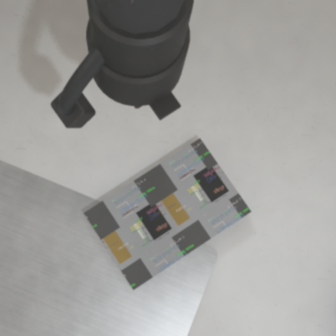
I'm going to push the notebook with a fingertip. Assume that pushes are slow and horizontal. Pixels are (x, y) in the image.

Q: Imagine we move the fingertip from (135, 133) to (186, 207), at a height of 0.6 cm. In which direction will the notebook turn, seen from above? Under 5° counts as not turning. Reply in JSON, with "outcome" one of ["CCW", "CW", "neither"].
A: {"outcome": "CW"}

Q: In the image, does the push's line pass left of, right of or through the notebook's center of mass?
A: Right of it

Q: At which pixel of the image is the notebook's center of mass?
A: (167, 213)

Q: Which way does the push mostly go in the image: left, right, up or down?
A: down
